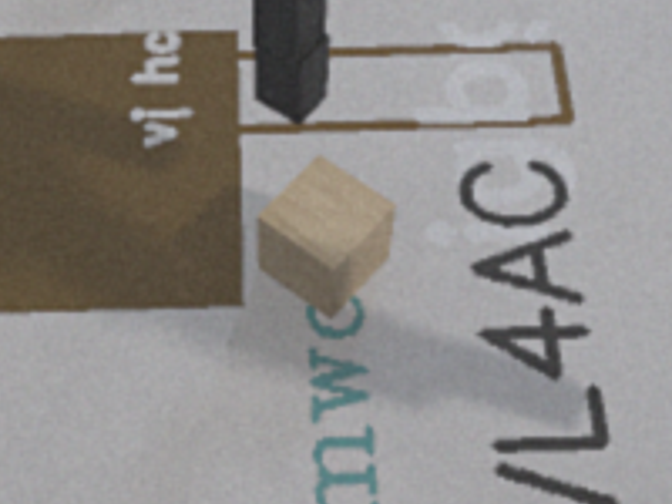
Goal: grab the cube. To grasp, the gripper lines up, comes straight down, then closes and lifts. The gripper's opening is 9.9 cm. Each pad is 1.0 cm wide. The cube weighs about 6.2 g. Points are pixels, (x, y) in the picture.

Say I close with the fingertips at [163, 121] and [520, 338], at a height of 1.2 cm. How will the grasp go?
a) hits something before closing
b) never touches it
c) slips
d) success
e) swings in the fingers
d
